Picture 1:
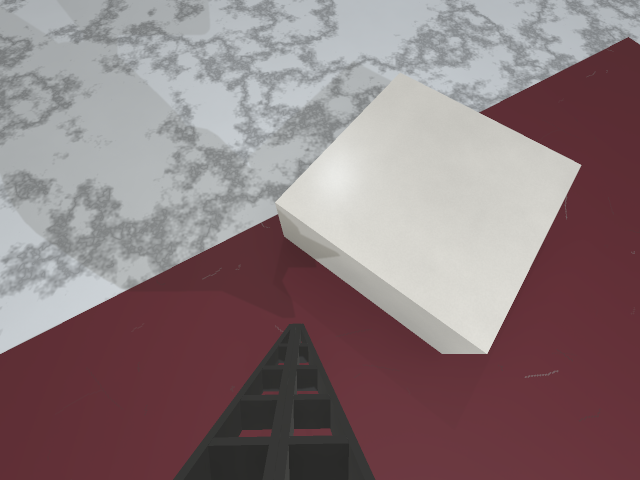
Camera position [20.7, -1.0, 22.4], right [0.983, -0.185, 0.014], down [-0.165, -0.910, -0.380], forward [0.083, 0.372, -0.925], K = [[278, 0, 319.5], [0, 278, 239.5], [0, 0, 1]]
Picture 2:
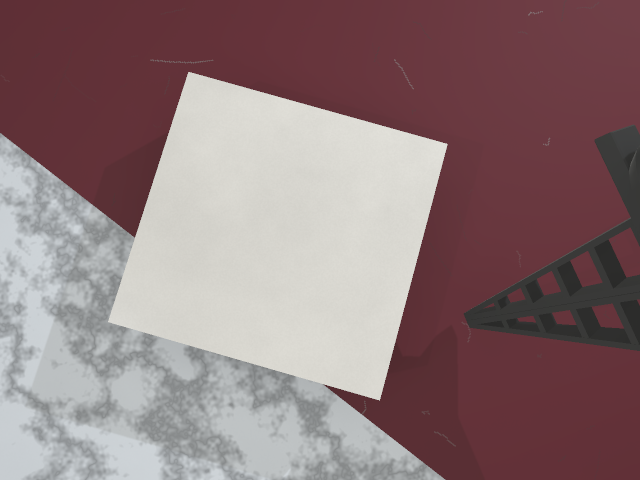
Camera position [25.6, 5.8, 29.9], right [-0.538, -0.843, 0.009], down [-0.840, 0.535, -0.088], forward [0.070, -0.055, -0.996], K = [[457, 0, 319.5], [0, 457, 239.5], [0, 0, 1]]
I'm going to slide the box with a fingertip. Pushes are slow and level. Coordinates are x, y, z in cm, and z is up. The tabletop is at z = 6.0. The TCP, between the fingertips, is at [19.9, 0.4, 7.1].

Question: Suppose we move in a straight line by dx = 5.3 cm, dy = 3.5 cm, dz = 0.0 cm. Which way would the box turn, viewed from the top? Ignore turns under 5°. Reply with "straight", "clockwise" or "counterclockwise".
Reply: straight

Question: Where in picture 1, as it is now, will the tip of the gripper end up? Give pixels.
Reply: [376, 250]
